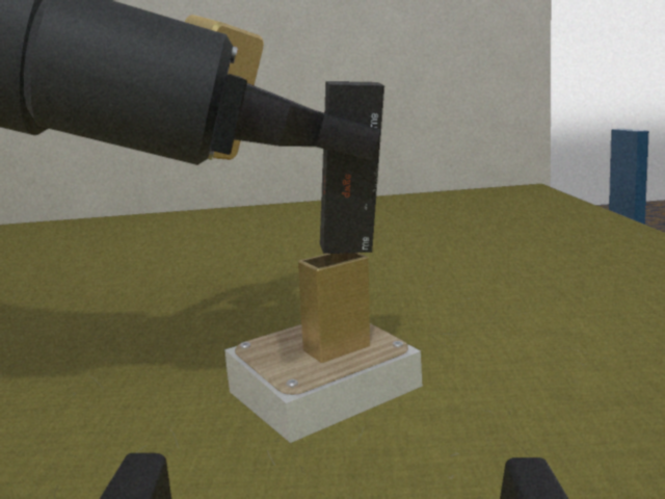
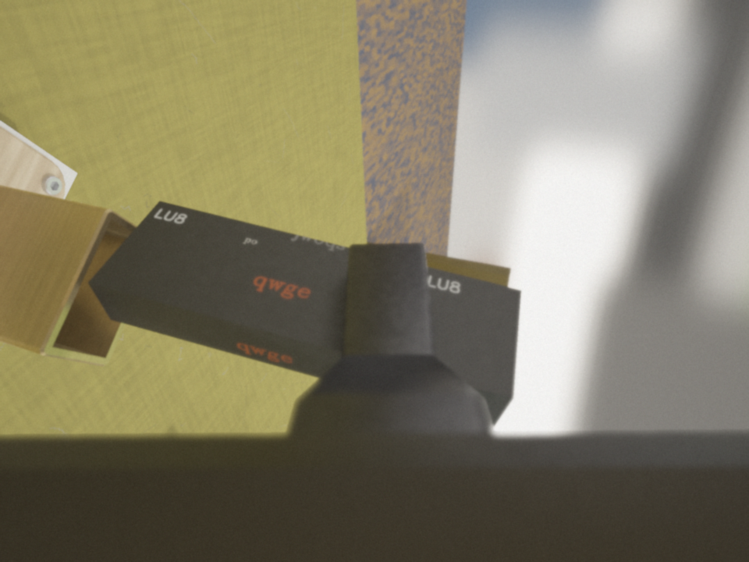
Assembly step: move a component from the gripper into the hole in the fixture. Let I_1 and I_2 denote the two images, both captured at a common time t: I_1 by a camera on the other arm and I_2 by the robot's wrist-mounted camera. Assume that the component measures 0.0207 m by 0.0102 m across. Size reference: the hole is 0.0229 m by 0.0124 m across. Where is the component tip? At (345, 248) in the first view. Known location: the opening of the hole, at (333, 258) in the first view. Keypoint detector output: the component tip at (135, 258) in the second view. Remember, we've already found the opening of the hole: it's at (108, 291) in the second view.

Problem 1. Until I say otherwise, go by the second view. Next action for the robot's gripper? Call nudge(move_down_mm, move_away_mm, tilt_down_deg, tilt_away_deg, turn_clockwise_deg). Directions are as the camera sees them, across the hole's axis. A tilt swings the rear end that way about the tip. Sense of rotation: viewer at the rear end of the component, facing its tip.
nudge(6.9, -0.4, 0, -7, -25)
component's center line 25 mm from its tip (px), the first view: (348, 191)
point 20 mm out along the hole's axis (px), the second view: (205, 317)
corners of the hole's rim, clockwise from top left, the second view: (111, 219), (154, 245), (105, 358), (51, 347)
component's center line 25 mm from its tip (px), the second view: (266, 292)
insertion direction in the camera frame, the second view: [-0.95, -0.21, 0.23]
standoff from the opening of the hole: 3.0 mm
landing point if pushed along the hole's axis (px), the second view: (122, 255)
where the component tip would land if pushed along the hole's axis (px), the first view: (345, 255)
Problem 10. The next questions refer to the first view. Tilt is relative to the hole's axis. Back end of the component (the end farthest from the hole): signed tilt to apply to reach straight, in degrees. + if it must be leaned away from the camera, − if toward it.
5.8°
